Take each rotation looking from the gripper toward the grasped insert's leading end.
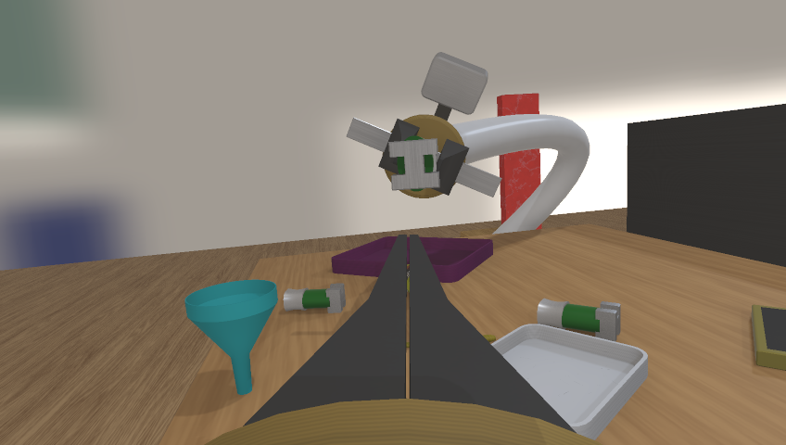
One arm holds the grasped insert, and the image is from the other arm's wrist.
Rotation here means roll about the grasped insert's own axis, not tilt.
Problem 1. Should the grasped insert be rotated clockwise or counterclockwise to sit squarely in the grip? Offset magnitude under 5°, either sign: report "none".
Counterclockwise
